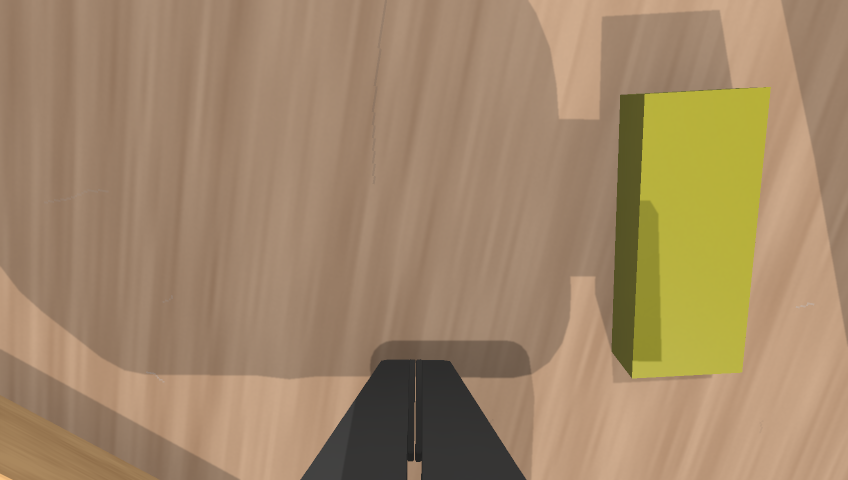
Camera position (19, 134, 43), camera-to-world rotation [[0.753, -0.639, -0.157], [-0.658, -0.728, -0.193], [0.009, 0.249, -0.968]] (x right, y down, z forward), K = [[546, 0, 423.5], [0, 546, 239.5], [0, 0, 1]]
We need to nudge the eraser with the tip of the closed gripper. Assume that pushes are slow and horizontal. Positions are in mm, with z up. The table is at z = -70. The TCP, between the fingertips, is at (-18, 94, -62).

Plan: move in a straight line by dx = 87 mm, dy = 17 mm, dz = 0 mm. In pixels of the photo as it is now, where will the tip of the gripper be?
(713, 7)

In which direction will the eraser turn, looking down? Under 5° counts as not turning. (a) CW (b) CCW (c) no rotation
a

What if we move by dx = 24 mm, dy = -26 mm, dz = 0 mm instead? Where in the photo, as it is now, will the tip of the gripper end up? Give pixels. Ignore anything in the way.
(584, 379)
